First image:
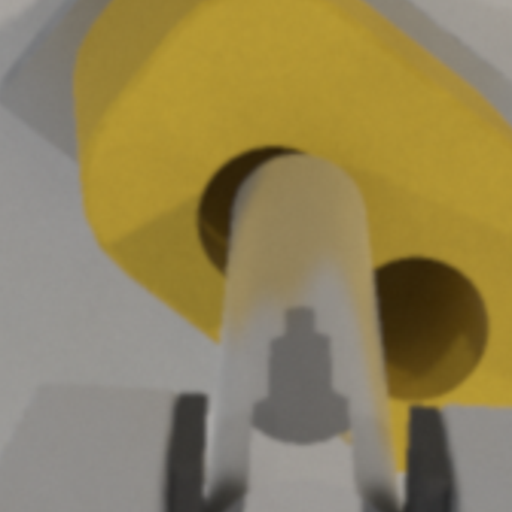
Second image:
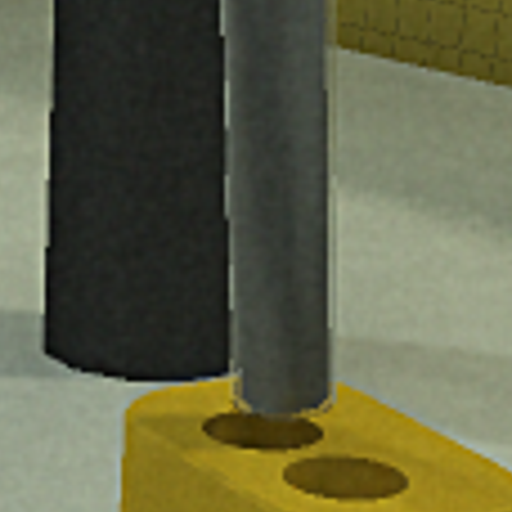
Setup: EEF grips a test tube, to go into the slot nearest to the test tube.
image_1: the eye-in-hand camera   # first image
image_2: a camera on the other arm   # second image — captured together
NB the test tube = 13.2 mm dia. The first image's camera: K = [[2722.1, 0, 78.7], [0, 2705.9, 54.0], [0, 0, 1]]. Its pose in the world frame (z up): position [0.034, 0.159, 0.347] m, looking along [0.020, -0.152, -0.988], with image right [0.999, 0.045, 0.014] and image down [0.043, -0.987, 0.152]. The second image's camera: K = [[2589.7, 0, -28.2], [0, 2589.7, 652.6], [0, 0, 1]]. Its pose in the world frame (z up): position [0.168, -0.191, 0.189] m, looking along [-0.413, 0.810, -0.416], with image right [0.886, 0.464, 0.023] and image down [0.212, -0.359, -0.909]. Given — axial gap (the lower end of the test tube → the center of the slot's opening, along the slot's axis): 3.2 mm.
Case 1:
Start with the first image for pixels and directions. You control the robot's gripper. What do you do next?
Swing the test tube's back end 5° to the right, pivoting on its tip. Move the test tube 2.4 mm to the left and 0.9 mm toward the bottom of the picture. Then slide it straight in.
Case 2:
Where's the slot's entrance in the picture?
[272, 219]
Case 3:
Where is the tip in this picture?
[299, 216]
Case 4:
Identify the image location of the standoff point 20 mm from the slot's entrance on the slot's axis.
[290, 264]
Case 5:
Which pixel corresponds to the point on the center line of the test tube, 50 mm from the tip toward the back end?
[300, 350]
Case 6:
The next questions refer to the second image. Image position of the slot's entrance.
[262, 430]
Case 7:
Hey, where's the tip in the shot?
[285, 407]
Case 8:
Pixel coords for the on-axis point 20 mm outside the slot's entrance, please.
[274, 276]
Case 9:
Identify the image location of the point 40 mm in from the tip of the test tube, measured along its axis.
[279, 88]
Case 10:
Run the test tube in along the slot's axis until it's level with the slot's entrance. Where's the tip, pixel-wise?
[283, 430]
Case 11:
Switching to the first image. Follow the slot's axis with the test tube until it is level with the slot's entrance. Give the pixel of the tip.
[296, 210]
